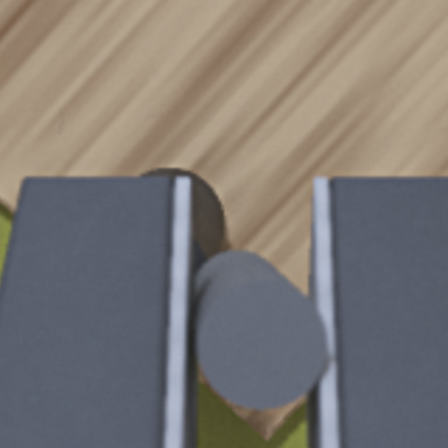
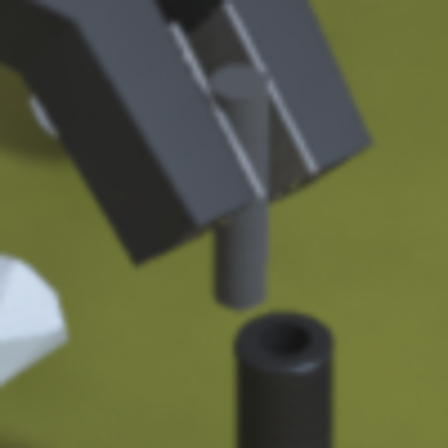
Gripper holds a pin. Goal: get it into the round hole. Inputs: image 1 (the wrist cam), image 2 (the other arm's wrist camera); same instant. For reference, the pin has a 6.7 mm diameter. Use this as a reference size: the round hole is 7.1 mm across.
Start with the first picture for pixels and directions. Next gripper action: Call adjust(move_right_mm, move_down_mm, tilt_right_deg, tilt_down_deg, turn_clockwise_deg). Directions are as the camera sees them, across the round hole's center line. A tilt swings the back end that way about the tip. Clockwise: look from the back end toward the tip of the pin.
adjust(-8.5, 1.6, -3, 5, 0)
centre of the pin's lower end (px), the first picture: (237, 295)
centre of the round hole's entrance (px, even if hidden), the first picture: (135, 291)
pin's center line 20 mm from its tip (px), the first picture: (251, 322)
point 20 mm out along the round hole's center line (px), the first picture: (112, 337)
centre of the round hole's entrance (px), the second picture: (284, 339)
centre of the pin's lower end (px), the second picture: (239, 292)
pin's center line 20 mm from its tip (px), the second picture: (240, 163)
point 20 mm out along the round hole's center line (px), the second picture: (283, 208)
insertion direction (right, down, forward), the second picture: [0.02, 0.85, 0.53]
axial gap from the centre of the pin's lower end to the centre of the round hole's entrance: 12 mm
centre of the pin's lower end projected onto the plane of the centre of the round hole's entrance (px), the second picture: (241, 372)
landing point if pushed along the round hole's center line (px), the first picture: (239, 271)
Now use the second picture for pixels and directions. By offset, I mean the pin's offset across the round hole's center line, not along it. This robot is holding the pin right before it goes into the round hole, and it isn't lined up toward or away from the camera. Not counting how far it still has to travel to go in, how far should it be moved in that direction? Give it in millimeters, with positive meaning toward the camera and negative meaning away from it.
-7 mm
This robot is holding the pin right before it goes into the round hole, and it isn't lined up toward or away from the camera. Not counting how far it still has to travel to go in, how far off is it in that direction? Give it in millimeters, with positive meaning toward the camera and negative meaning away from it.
+7 mm
